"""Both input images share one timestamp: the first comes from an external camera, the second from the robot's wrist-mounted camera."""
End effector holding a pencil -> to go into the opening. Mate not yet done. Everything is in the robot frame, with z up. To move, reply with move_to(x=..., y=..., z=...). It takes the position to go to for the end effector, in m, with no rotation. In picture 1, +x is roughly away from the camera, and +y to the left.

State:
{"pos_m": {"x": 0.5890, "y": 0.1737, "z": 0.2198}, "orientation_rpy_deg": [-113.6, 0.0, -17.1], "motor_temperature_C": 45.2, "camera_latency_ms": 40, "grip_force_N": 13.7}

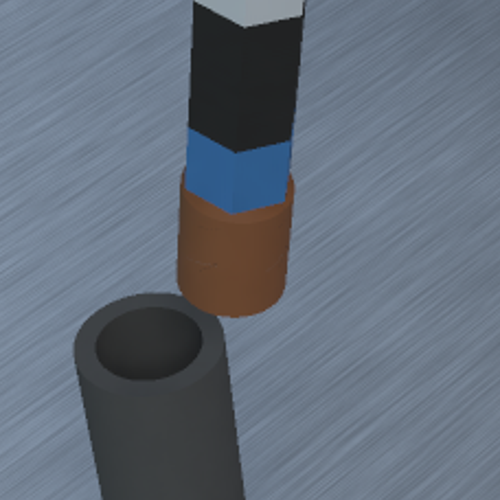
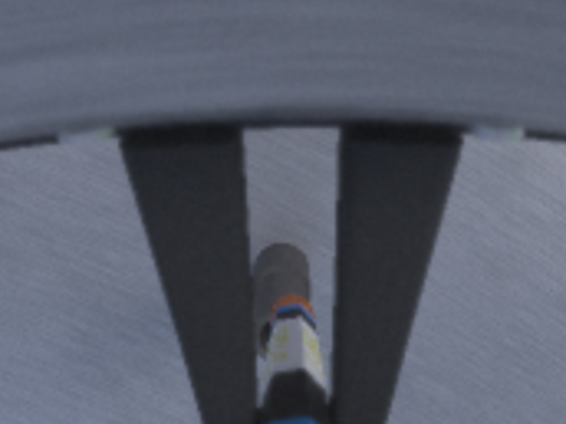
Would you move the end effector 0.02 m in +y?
move_to(x=0.5890, y=0.1937, z=0.2198)

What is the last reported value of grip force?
13.7 N
